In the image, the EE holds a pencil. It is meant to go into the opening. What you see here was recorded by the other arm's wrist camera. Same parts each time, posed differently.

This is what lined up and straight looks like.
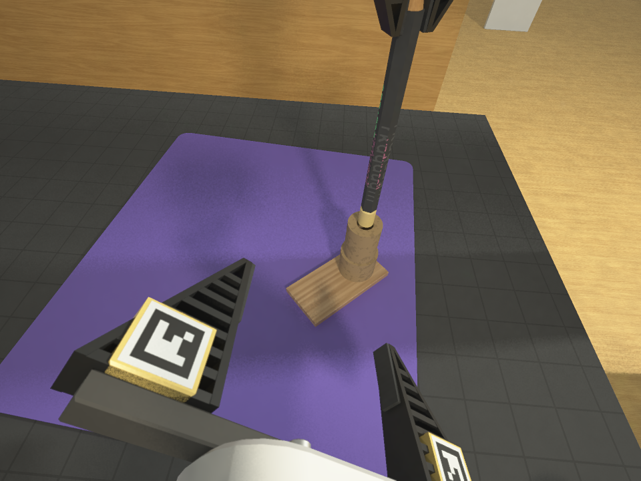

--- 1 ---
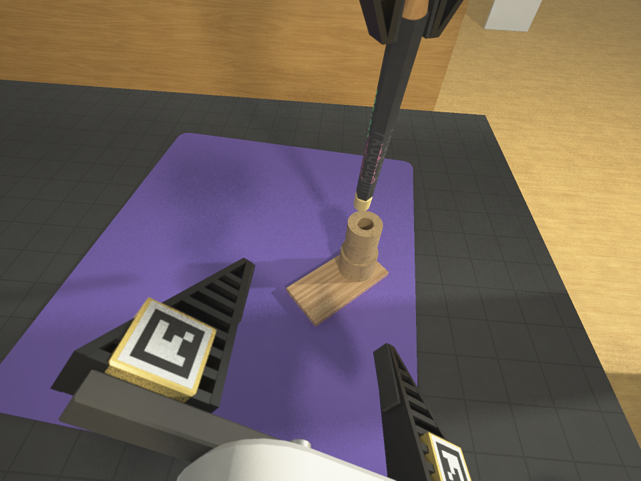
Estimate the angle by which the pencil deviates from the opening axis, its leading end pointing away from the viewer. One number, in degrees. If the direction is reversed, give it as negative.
18.6
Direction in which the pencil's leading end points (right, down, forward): [0.00, 0.35, 0.94]

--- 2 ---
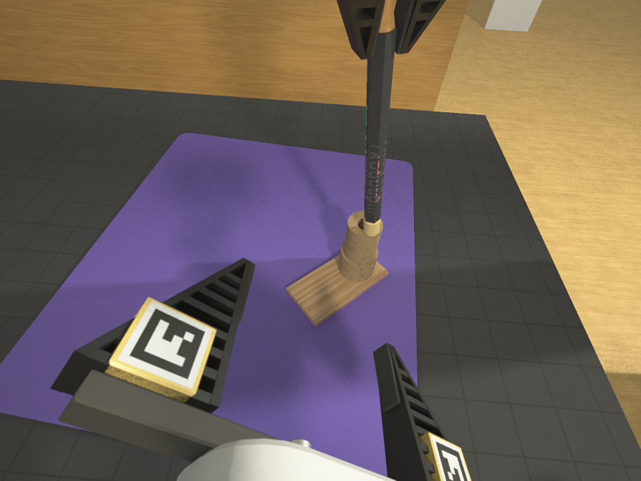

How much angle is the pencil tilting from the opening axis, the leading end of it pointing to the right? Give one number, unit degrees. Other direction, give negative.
6.2

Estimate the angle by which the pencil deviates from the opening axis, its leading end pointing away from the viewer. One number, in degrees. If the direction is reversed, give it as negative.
6.8

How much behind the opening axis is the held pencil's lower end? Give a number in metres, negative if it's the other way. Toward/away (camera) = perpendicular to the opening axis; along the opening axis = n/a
-0.0059
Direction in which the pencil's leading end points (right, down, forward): [0.10, 0.56, 0.82]

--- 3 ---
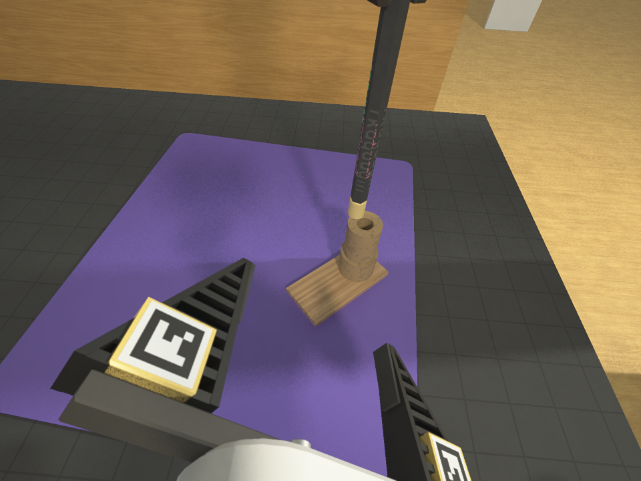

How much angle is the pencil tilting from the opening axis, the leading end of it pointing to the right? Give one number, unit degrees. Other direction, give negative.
-0.6

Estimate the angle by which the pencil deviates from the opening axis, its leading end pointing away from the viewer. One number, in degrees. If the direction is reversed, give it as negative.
1.4

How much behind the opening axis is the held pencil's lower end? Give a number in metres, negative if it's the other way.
-0.0044
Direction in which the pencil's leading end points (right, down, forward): [-0.04, 0.61, 0.79]

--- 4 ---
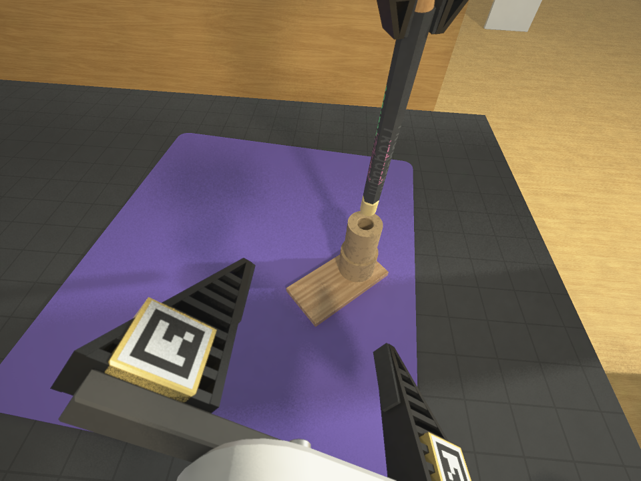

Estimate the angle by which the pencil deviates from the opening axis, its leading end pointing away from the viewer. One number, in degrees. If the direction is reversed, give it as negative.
12.6

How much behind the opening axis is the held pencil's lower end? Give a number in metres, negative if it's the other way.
0.0015
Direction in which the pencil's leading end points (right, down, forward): [-0.01, 0.45, 0.89]
